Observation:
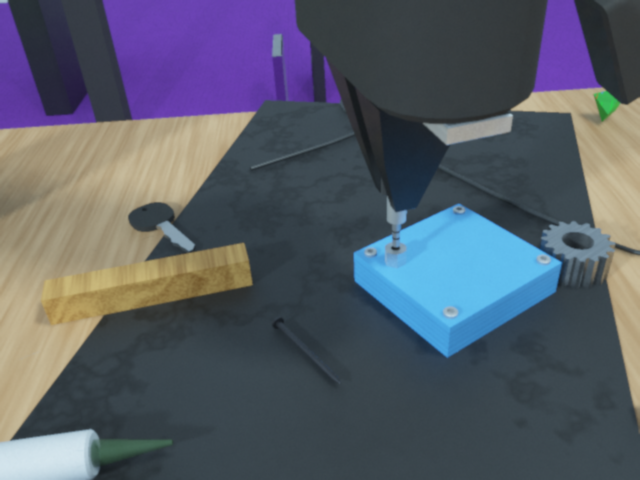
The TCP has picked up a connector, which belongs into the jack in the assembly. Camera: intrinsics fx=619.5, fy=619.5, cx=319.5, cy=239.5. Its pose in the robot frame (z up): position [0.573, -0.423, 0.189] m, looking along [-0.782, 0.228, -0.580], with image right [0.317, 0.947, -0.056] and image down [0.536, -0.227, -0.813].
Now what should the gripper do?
It's lined up and straight, so slide it straight in.
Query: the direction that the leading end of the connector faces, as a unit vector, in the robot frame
[0.01, 0.00, -1.00]
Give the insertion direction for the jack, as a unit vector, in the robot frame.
[0.00, 0.00, -1.00]
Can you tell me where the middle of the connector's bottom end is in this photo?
(395, 245)
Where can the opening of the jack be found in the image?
(395, 248)
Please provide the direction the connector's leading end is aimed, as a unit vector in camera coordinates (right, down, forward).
[0.06, 0.82, 0.57]
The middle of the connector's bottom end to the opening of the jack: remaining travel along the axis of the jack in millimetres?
1.5 mm
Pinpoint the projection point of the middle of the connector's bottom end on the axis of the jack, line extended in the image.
(395, 245)
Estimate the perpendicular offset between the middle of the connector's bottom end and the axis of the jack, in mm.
0.3
